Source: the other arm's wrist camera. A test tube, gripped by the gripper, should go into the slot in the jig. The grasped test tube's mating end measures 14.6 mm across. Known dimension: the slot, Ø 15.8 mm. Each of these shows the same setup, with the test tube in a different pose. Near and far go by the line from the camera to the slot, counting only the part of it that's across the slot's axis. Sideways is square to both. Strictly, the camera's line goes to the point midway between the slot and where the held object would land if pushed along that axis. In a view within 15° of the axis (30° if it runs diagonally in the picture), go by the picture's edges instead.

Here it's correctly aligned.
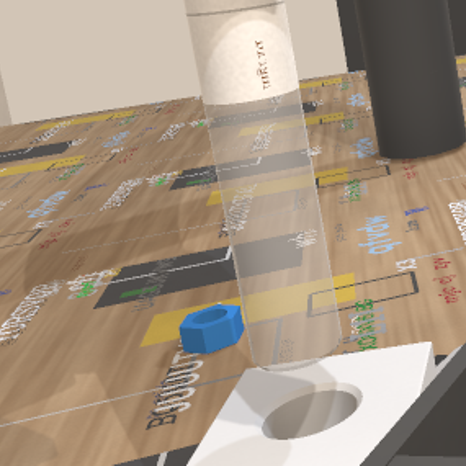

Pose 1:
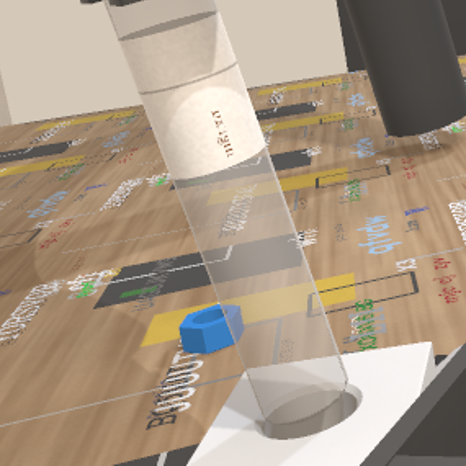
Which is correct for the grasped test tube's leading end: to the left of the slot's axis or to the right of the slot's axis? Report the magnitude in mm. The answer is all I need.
0.0 mm

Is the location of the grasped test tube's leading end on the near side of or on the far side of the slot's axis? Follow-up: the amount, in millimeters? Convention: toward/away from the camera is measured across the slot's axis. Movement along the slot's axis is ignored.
0.1 mm to the near side

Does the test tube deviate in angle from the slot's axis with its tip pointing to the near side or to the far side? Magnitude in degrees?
2 degrees to the far side

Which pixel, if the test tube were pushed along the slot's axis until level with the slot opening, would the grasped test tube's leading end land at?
(309, 409)

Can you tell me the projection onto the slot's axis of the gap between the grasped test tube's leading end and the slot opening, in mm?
1.9

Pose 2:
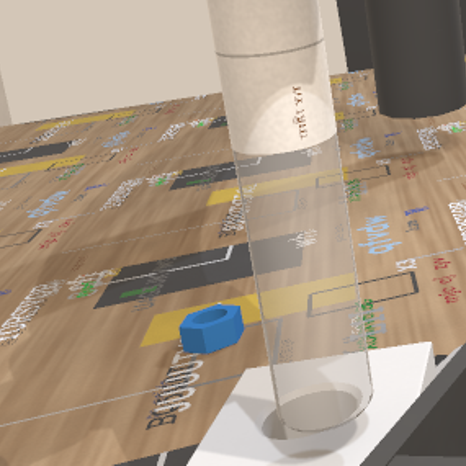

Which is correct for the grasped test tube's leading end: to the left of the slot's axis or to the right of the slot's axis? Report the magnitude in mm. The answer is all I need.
2.7 mm right

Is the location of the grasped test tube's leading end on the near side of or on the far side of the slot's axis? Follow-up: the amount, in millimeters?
13.1 mm to the near side

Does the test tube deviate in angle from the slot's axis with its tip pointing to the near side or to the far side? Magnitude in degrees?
5 degrees to the far side

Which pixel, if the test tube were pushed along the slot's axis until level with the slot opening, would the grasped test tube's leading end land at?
(333, 441)

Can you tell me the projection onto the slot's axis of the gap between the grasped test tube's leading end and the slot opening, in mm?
6.2

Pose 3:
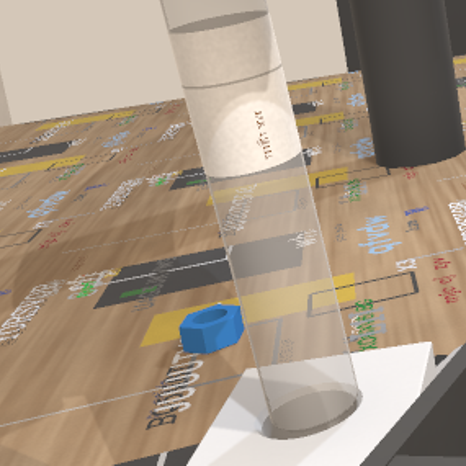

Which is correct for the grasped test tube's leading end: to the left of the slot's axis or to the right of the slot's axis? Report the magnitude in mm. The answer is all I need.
1.1 mm right

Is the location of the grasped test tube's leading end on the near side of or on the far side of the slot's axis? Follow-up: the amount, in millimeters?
2.2 mm to the near side

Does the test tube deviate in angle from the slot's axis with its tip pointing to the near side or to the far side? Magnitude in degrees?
3 degrees to the far side

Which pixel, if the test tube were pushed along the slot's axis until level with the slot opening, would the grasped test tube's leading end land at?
(317, 413)

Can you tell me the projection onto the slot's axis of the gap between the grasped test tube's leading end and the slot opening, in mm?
1.0

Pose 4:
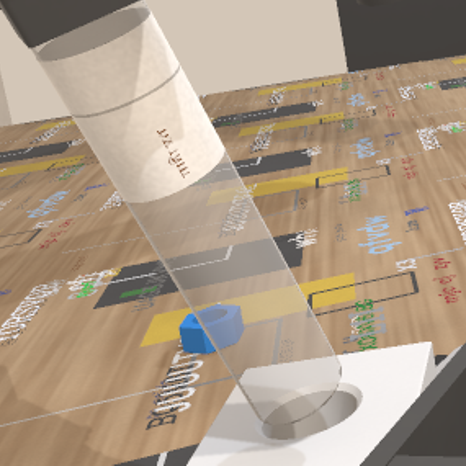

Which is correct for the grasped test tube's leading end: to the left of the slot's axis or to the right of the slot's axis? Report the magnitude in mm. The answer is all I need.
0.8 mm left

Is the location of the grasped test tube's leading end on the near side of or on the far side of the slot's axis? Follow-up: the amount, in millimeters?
6.1 mm to the near side

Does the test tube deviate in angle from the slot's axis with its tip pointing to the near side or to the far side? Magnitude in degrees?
12 degrees to the far side

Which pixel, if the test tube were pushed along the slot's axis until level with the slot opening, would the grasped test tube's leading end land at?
(307, 427)

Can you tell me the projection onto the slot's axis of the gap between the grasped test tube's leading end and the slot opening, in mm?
6.4

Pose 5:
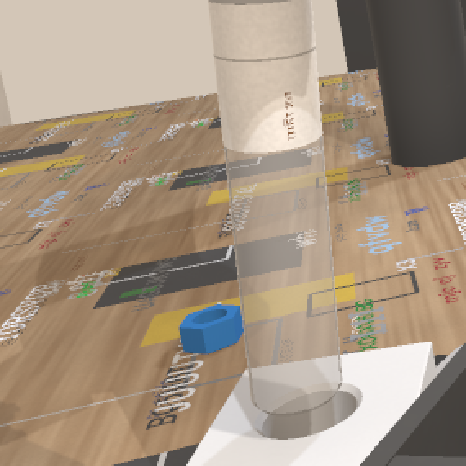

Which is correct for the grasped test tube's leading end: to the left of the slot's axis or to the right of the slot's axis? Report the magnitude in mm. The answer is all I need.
1.3 mm left

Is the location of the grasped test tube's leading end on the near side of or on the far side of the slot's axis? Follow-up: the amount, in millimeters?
2.0 mm to the near side

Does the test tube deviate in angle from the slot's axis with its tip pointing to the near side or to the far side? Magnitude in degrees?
6 degrees to the far side

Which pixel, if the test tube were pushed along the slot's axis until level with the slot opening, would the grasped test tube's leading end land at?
(302, 417)

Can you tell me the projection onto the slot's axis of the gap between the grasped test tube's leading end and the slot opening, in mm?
4.6

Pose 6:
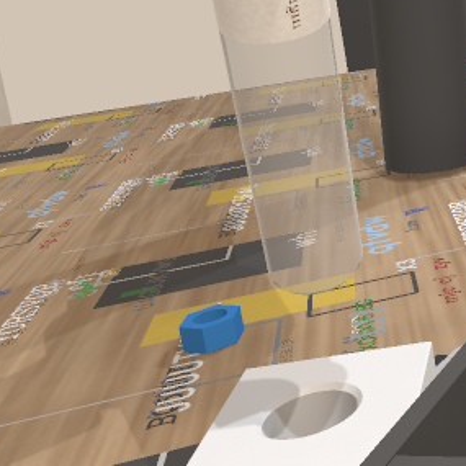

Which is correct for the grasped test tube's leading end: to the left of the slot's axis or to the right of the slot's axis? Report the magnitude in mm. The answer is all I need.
5.1 mm right

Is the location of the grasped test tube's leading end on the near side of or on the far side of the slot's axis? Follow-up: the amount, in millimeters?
7.4 mm to the near side

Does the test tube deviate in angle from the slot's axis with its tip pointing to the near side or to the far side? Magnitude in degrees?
22 degrees to the far side

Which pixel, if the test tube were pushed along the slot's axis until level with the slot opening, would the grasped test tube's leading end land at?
(344, 420)

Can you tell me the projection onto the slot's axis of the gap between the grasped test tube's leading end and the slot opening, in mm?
27.4

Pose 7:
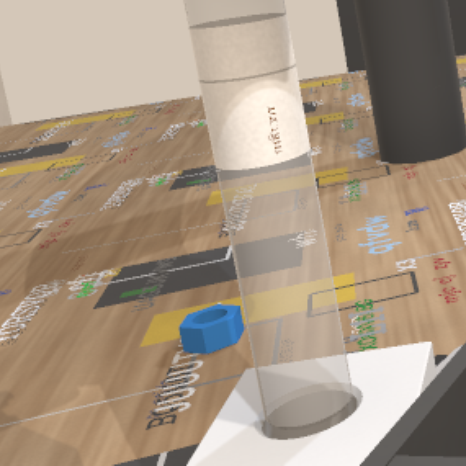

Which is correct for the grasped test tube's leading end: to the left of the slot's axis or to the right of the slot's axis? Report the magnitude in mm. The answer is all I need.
0.1 mm right

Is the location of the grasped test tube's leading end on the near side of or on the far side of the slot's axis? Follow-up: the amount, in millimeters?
0.0 mm

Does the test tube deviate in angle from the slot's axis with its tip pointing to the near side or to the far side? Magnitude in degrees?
0 degrees

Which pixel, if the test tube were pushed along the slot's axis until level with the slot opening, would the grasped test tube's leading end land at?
(310, 408)

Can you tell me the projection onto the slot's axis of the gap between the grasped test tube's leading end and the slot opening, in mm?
0.2
